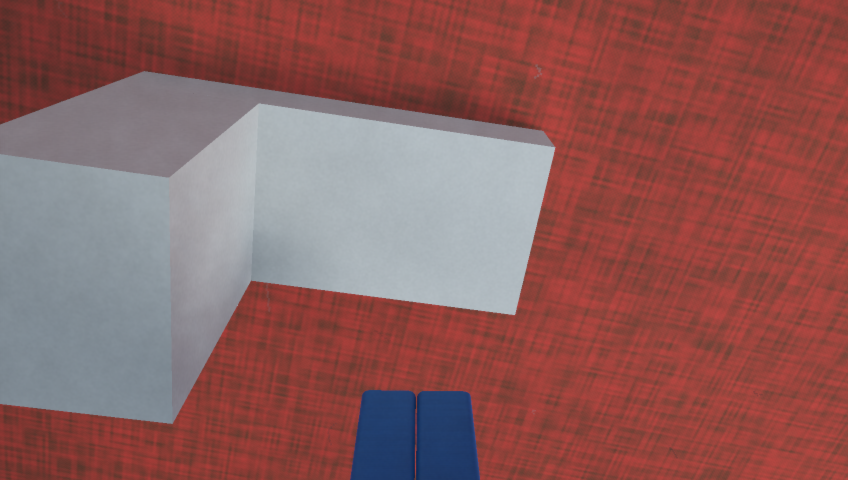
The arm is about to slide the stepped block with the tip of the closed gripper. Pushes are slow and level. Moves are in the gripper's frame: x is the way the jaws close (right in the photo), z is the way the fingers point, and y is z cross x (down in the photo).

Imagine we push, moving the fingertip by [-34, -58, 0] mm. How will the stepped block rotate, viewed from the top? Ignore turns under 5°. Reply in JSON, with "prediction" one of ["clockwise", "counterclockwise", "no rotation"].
{"prediction": "counterclockwise"}

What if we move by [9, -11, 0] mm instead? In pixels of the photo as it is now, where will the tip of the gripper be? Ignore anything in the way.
[468, 363]
